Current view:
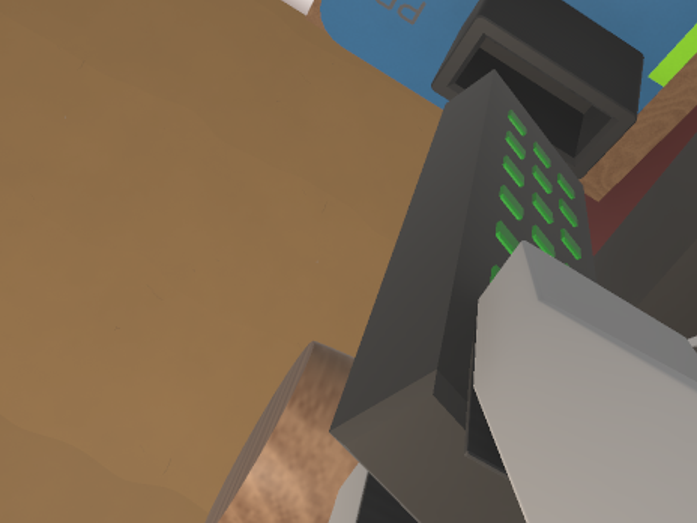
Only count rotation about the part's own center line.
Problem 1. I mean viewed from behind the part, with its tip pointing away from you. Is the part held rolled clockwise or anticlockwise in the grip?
Clockwise
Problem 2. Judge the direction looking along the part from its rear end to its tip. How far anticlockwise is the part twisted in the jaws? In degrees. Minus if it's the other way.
-20
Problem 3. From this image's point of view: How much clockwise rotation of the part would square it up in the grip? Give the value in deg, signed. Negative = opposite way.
-20
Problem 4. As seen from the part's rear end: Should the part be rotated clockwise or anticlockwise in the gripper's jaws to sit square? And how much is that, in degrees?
20 degrees anticlockwise
